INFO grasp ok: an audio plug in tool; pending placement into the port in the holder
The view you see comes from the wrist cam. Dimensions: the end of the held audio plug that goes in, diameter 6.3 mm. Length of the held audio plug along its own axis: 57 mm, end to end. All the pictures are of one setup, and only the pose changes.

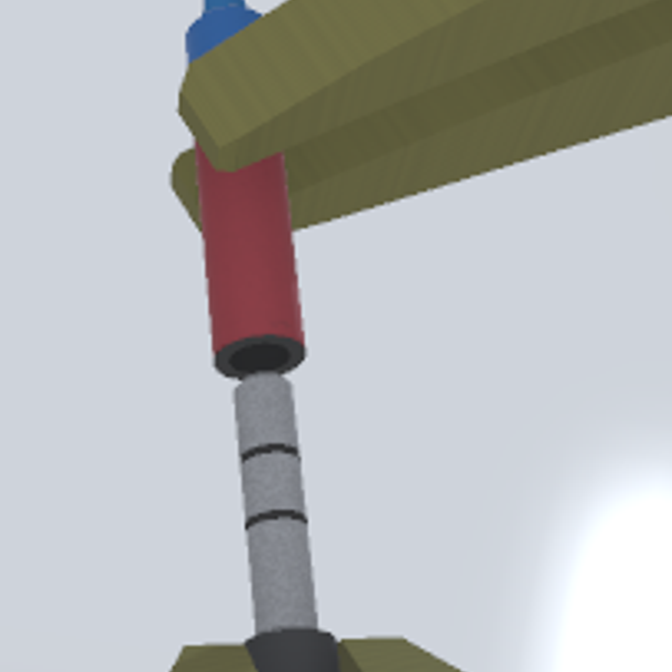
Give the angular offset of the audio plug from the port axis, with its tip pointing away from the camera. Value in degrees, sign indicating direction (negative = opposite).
0
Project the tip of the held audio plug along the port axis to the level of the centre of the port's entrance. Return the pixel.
(259, 358)
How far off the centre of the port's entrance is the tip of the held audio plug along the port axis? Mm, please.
2.9 mm

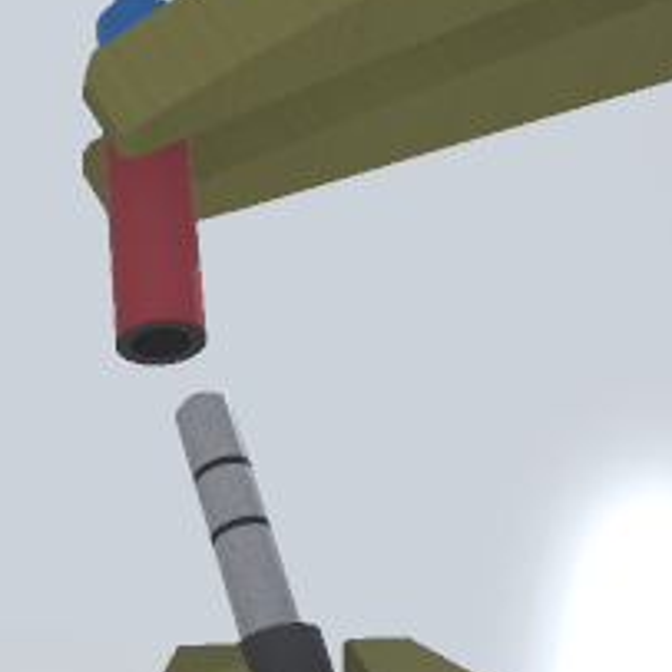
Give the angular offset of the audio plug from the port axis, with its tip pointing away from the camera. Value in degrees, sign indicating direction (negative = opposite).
5
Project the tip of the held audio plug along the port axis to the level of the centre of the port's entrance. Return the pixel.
(196, 354)
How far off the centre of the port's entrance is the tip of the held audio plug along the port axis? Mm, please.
6.1 mm

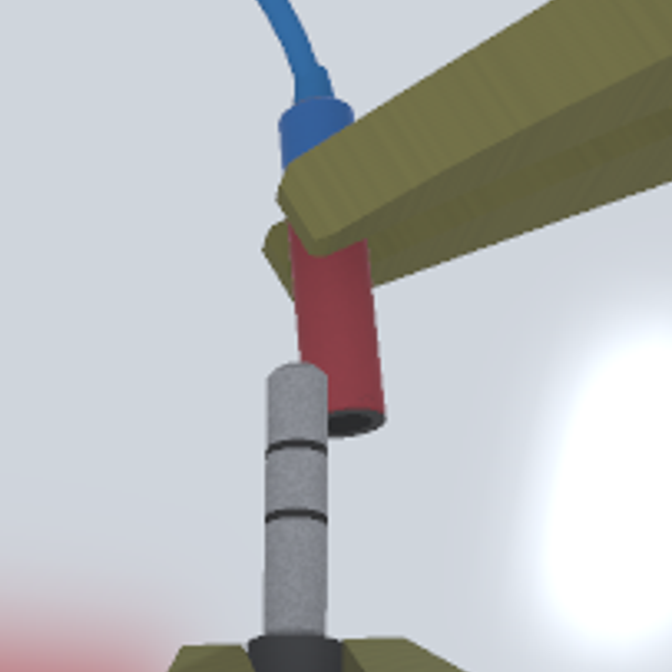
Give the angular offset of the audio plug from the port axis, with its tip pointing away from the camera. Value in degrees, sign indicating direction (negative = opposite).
1
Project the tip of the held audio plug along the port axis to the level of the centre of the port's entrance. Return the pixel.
(293, 323)
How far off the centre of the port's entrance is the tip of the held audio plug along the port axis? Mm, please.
5.4 mm

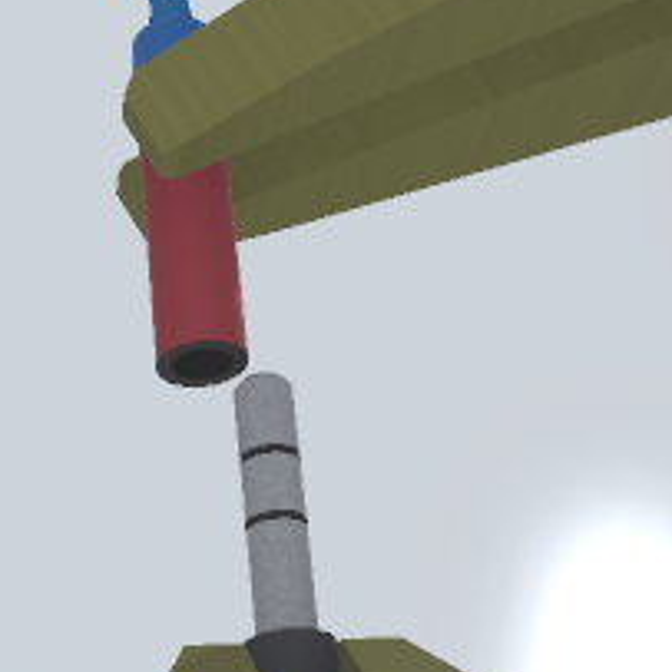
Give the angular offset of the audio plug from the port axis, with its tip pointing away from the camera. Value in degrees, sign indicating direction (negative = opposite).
-1
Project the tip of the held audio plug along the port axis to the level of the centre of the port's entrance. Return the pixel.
(259, 362)
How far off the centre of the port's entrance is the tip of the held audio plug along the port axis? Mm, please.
2.4 mm

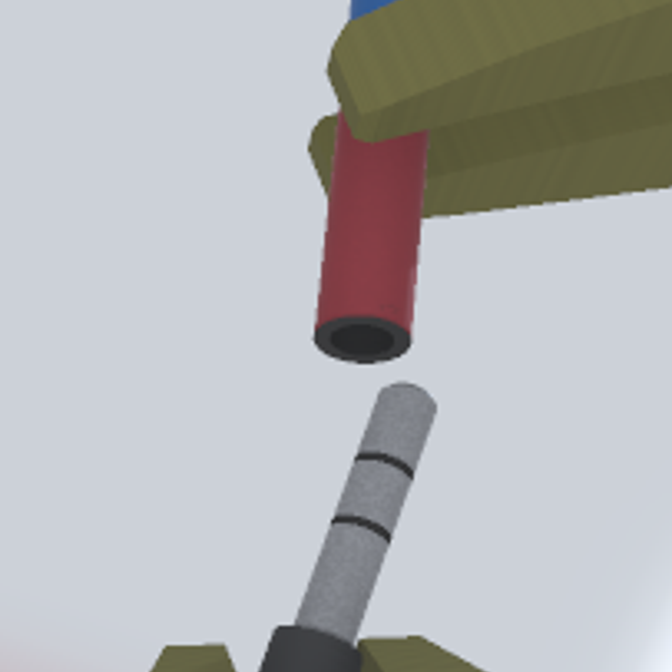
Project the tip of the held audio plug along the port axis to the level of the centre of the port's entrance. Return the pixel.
(413, 366)
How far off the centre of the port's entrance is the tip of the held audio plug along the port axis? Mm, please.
3.2 mm

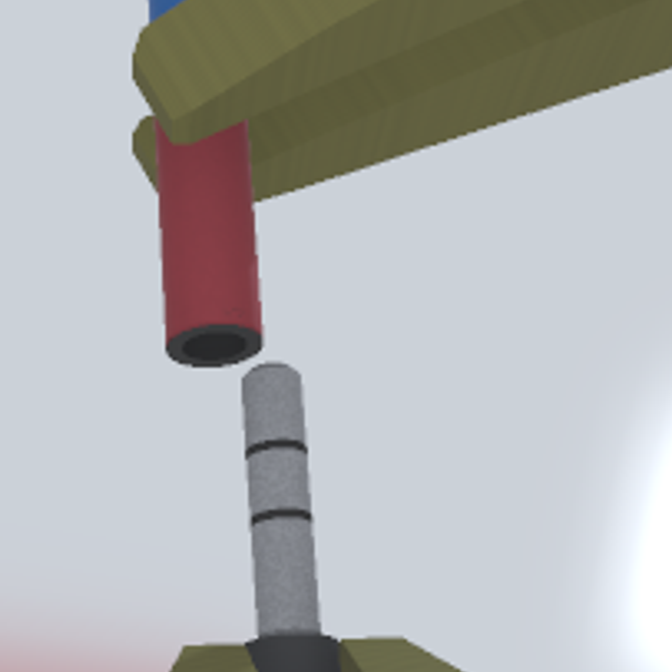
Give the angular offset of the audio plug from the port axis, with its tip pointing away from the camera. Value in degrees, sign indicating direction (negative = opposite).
-1
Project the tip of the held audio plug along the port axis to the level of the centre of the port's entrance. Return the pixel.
(270, 369)
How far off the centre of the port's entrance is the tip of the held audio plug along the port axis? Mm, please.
0.2 mm

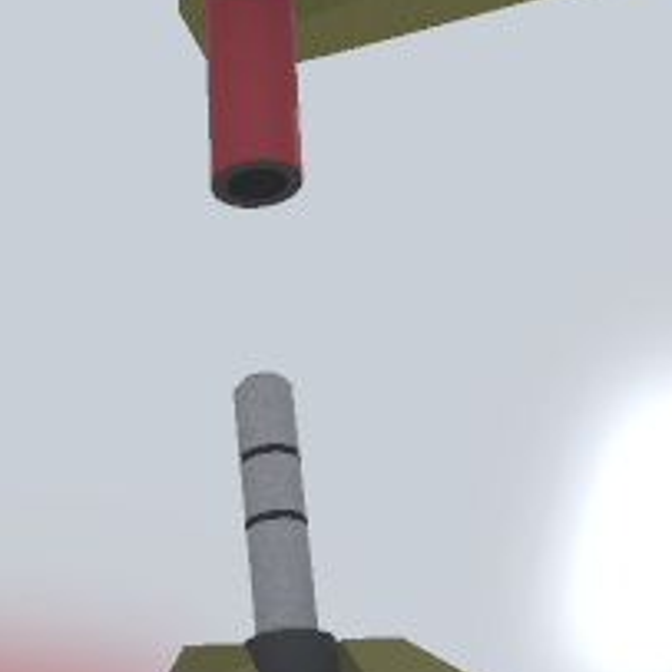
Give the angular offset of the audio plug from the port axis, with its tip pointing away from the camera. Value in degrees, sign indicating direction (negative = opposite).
4
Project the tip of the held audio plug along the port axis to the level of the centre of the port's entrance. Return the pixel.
(253, 202)
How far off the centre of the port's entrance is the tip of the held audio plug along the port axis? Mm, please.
21.9 mm

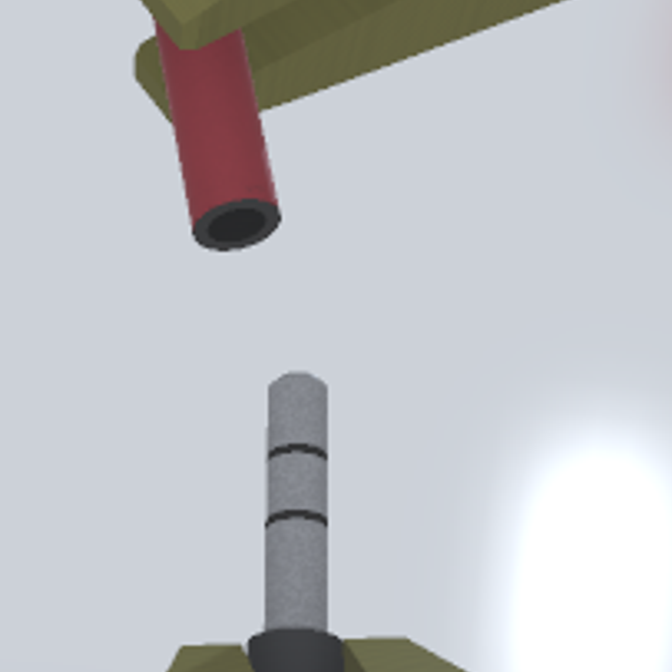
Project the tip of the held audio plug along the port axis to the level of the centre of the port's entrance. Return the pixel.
(265, 221)
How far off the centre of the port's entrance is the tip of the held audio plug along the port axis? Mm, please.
20.5 mm
